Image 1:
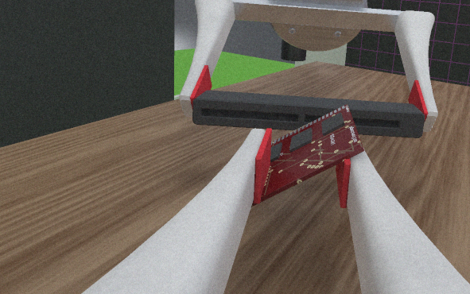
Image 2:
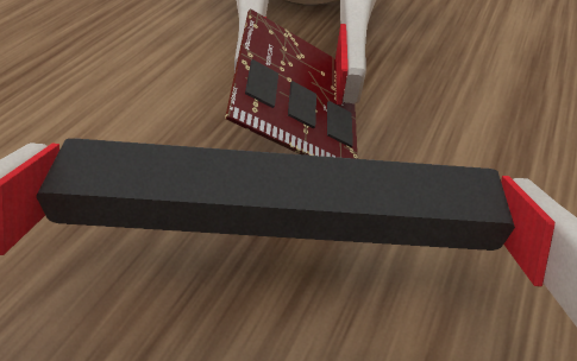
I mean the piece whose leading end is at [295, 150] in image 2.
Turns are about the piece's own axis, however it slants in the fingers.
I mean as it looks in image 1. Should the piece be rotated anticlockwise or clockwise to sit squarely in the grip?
Clockwise
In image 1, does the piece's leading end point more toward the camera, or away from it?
Away
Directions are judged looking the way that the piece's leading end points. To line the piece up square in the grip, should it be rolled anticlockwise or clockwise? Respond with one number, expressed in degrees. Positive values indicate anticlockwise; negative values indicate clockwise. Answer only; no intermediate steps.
-32
